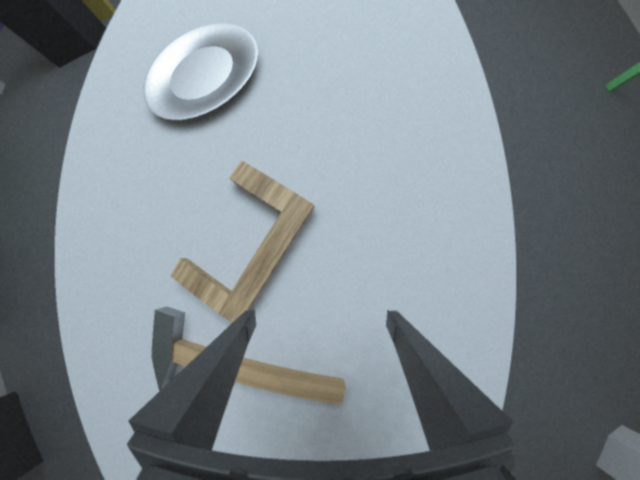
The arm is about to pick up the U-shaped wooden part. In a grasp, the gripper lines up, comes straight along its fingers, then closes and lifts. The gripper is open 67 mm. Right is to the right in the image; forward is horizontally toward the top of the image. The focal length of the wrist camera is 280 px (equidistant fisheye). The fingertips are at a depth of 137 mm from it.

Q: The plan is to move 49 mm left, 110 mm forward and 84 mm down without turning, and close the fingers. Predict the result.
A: The fingers miss it, and close on air.

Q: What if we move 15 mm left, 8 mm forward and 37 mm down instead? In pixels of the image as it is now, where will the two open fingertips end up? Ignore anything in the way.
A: (246, 292) and (350, 293)

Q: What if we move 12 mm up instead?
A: (249, 322) and (391, 323)

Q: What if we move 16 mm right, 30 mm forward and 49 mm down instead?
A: (295, 258) and (392, 258)

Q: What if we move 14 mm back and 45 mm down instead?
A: (271, 324) and (370, 324)

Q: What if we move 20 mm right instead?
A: (293, 318) and (421, 315)

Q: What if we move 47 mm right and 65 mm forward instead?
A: (347, 191) and (465, 196)

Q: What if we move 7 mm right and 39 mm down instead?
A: (280, 305) and (382, 304)

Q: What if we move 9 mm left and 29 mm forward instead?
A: (238, 261) and (370, 261)
